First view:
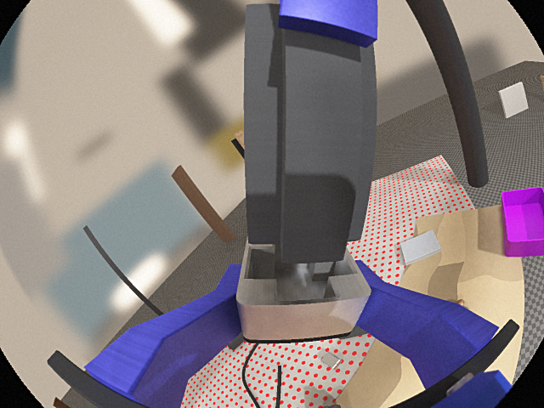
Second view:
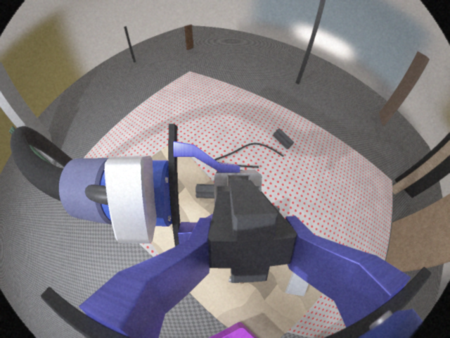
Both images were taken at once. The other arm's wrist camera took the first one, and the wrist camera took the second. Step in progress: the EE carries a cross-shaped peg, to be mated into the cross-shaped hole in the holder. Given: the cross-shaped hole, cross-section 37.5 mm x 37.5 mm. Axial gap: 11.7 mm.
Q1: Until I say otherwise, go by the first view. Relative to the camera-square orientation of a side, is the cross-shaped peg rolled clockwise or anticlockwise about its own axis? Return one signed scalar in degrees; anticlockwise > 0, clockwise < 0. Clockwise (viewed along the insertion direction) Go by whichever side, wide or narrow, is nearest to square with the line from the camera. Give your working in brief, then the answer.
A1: Across its leading end, its midline runs from (254, 233) to (347, 231)
Square to the camera, that would run from (255, 228) to (350, 235)
So it's rolled about 12° anticlockwise
Answer: 12
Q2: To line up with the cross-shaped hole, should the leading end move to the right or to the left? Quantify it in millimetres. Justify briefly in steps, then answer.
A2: Leading end at (303, 232), cross-shaped hole at (299, 260)
Gap along the axis ≈ 11.7 mm
Pushed straight in, it lands at (300, 259)
Its miss has a component of 0.5 px to the right
Scale that way ≈ 2.66 px/mm
Offset = 0.5 / 2.66 = 0.2 mm
Answer: left, 0.2 mm
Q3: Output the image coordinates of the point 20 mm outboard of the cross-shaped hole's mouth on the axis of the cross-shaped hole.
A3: (304, 211)
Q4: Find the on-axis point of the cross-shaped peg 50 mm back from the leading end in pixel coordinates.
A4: (308, 79)
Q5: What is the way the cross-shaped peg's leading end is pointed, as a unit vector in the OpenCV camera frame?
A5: [0.00, 0.95, 0.32]
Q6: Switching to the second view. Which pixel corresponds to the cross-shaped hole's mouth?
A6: (237, 196)
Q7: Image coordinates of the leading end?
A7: (239, 200)
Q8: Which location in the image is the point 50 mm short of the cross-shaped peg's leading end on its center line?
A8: (246, 229)
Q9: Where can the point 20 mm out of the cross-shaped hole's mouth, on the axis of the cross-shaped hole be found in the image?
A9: (239, 203)
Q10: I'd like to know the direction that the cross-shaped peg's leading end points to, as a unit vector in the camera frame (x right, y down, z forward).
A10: [0.02, -0.07, 1.00]
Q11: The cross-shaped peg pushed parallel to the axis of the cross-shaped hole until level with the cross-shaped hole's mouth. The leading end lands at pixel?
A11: (238, 196)
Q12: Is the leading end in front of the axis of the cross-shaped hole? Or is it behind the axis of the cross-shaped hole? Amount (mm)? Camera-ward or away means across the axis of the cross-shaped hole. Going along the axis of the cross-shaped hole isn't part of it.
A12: behind, 0.4 mm
